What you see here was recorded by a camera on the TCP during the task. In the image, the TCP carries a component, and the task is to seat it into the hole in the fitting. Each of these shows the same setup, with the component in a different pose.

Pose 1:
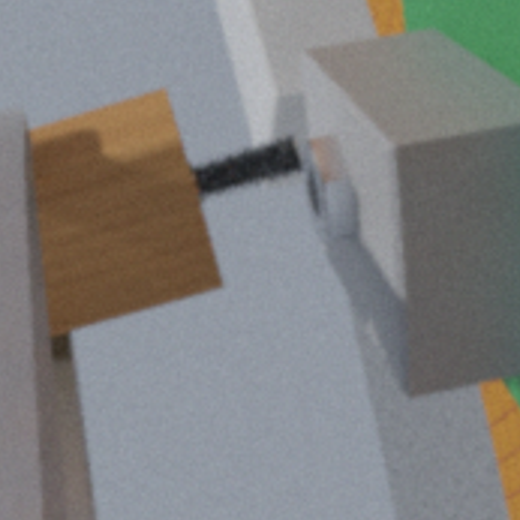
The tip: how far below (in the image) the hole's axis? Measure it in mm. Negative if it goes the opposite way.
-5.7

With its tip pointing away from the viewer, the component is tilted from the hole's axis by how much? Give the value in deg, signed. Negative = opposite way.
-4.5

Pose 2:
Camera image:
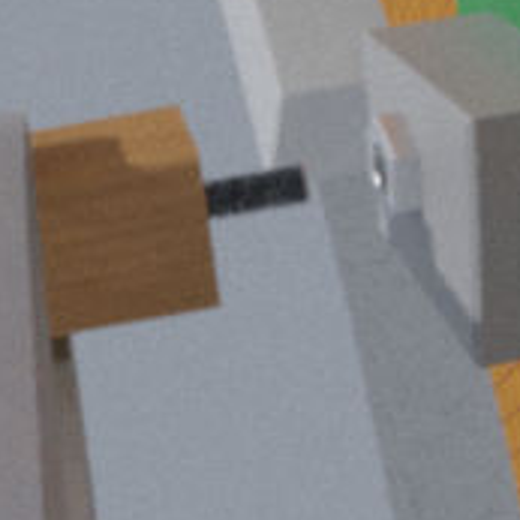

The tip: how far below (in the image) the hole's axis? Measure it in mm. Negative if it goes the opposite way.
0.0

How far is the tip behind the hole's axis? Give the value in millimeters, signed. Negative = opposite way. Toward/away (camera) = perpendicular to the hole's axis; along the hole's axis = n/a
0.0

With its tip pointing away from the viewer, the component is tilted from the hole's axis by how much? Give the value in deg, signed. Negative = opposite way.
0.0

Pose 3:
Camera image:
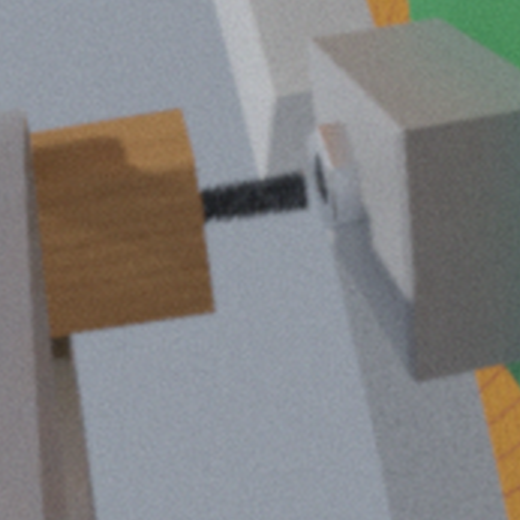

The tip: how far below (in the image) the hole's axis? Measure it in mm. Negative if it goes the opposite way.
1.1

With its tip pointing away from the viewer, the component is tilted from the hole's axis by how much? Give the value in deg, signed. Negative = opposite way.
-2.2

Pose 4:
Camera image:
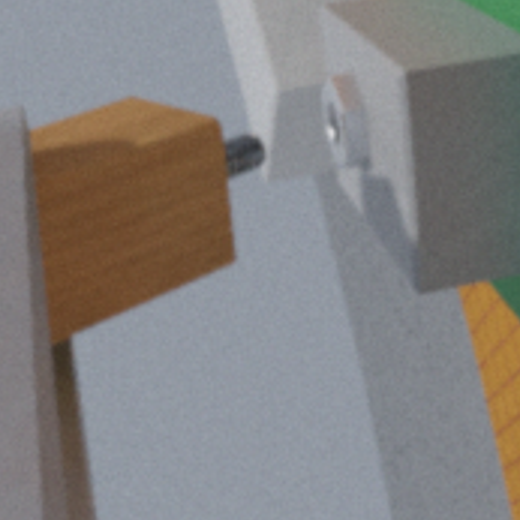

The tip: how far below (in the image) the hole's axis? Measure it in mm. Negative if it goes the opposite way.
1.7

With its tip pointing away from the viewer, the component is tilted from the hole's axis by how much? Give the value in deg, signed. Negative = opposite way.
30.7

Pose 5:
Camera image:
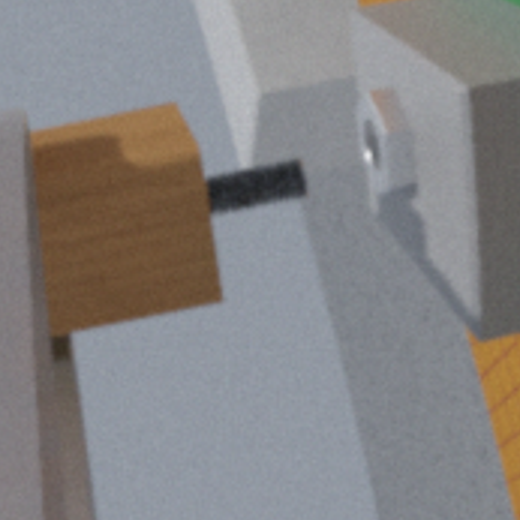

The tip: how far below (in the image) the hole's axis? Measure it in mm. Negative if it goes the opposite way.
2.4

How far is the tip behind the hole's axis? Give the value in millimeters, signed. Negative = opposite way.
2.5

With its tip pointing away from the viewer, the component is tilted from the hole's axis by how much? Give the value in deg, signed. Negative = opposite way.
0.0

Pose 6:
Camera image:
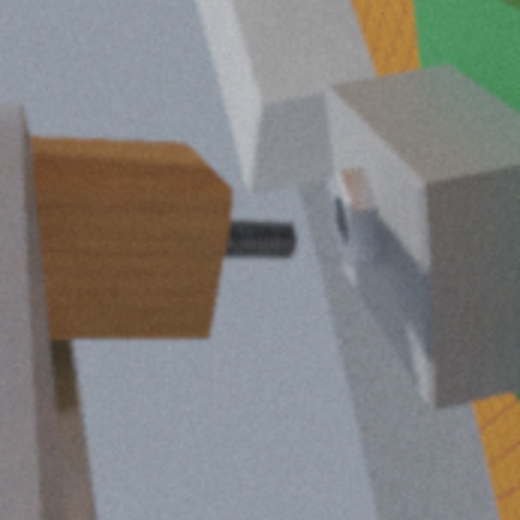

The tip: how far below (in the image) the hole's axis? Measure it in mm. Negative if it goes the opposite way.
1.4

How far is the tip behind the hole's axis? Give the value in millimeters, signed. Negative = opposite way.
1.1

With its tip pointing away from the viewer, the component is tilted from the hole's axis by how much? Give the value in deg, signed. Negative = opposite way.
16.0

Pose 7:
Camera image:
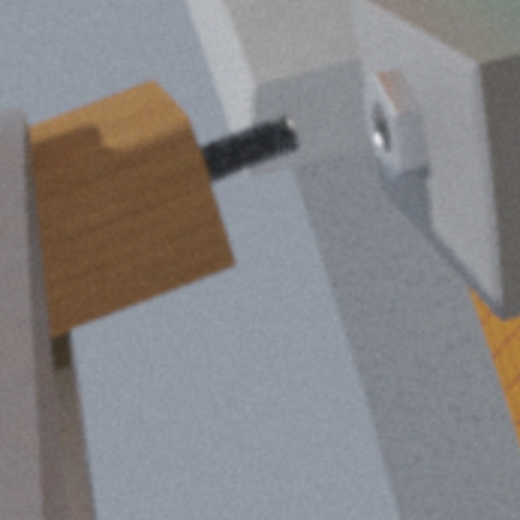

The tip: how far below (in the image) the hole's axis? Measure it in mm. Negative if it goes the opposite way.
-2.7

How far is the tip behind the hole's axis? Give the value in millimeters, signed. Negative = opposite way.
5.8

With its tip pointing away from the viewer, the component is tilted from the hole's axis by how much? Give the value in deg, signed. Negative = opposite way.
1.9

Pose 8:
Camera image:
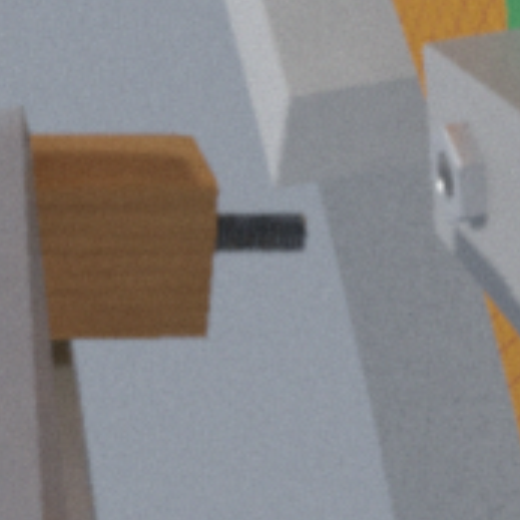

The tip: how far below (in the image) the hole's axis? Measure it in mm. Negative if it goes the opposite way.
4.2

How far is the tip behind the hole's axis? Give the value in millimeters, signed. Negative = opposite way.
-2.1

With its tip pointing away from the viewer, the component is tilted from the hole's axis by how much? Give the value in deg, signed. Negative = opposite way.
6.3
